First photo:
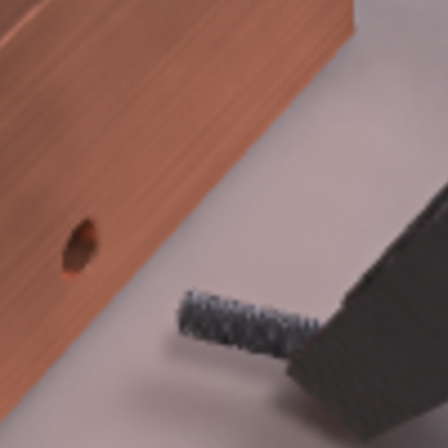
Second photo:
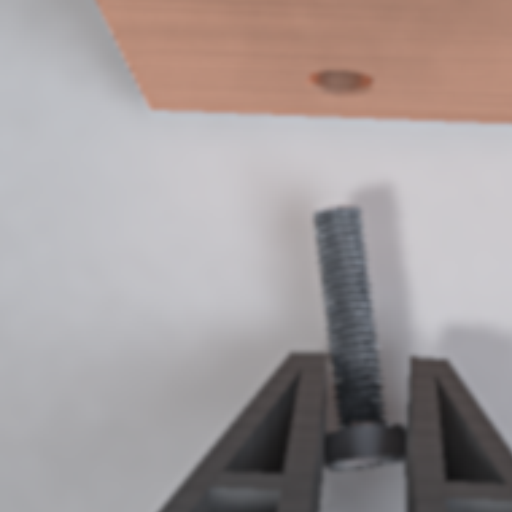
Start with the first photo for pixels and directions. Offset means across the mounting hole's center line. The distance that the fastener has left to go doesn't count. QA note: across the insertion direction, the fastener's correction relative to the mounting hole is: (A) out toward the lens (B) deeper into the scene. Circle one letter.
A

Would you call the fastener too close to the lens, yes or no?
No

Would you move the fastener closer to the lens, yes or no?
Yes

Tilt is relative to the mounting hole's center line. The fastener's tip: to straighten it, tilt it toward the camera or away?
Away, by 6°.

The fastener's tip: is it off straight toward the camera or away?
Toward, by 6°.

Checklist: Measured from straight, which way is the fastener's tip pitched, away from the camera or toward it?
The tip is pitched 6° toward the camera.

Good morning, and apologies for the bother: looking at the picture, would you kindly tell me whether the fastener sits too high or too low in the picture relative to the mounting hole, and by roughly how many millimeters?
Too low, by 3 mm

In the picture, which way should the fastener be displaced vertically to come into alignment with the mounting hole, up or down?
Up

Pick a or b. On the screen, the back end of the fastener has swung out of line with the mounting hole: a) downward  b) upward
b

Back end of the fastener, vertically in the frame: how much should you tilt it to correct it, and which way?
7°, down

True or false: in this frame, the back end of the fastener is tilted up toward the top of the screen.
True
